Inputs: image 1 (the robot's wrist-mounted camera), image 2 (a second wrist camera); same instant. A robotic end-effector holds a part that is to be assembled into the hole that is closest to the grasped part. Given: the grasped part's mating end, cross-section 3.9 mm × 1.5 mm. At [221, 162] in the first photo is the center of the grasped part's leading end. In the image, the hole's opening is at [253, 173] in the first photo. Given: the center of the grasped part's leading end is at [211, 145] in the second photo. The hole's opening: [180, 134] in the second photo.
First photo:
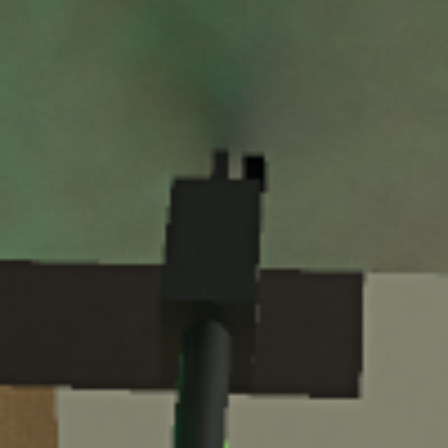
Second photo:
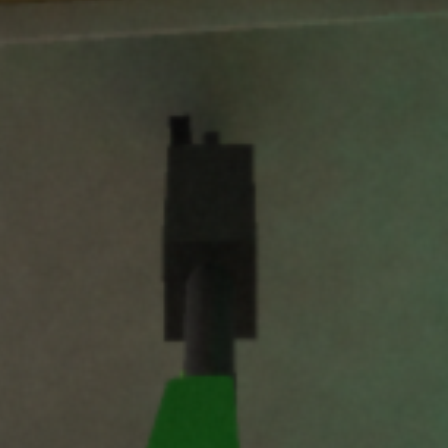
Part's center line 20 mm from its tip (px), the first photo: [208, 317]
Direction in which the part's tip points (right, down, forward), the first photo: [0.05, -0.59, 0.81]
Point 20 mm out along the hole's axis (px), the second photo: [180, 264]
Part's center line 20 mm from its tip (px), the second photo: [210, 268]
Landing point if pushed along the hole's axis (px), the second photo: [211, 144]
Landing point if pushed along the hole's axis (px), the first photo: [221, 161]
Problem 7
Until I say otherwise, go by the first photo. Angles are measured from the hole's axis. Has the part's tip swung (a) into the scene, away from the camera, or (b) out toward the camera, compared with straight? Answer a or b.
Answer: b
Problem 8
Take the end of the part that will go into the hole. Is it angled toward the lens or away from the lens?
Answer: Toward the lens
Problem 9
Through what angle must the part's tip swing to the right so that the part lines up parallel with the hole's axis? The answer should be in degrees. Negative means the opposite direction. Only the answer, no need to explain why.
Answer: 1
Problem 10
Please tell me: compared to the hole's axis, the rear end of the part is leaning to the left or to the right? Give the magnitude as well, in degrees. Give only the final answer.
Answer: Right, 1°
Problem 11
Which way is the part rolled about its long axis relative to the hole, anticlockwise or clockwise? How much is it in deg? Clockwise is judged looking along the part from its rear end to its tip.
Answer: Clockwise, 3°
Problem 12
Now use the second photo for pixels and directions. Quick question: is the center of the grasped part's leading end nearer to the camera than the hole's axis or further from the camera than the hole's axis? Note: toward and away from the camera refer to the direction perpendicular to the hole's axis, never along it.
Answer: Further
